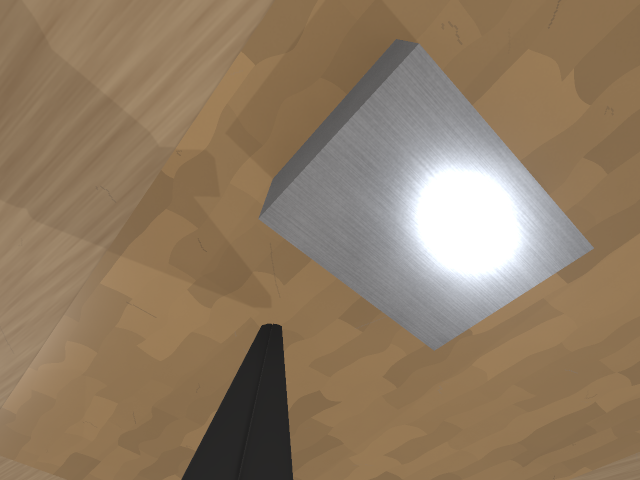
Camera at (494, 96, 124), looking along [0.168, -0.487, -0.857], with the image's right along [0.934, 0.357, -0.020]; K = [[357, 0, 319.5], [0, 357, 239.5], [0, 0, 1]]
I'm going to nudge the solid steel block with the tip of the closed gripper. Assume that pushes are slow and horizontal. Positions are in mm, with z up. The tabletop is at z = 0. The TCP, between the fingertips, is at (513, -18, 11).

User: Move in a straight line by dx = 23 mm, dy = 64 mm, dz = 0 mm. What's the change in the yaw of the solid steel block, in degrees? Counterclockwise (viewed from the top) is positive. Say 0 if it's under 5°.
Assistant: 0

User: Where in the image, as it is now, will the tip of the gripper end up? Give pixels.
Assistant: (385, 226)
